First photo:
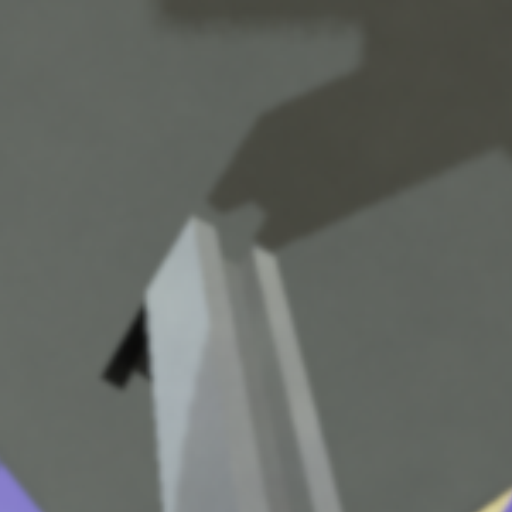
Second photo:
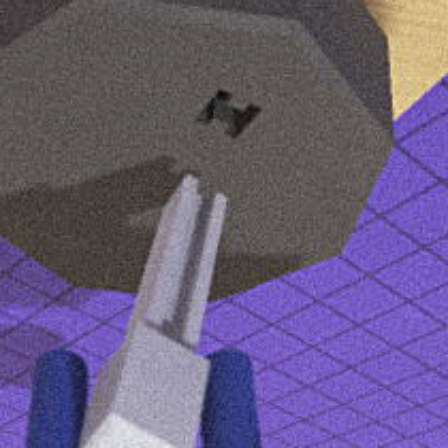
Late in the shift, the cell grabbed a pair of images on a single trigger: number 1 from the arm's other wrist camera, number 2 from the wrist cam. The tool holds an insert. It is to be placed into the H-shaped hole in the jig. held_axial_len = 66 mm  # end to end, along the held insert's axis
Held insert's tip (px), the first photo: (209, 272)
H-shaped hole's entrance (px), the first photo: (159, 362)
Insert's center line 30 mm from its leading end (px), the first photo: (243, 474)
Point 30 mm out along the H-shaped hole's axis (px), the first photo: (141, 428)
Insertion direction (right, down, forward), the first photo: [-0.01, -0.22, 0.98]
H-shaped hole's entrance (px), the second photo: (227, 114)
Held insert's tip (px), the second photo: (195, 202)
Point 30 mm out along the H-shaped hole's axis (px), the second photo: (221, 258)
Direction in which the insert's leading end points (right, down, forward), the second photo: [0.16, -0.65, 0.74]
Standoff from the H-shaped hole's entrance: 11.1 mm
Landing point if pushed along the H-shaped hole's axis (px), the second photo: (198, 153)
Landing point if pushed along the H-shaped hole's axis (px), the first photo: (210, 261)

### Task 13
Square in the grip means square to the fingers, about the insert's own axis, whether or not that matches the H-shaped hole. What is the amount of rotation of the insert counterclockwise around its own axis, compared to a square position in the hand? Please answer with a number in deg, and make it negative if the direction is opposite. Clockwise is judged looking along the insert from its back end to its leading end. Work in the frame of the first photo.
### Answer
-30

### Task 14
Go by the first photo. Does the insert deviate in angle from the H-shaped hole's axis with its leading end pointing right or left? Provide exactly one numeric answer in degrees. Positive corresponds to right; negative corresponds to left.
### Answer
-5

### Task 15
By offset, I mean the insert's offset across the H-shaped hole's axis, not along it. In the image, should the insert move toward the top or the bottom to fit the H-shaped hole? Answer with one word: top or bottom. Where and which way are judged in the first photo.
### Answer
bottom

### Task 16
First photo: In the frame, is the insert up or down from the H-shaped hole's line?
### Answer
It's up from the line in the frame.

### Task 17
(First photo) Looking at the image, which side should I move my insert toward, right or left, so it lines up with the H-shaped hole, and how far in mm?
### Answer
Left, 4.9 mm

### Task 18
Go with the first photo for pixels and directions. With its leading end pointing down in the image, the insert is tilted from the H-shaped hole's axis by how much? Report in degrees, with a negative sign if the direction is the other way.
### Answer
-21

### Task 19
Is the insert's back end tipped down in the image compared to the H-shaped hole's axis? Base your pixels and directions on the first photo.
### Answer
Yes
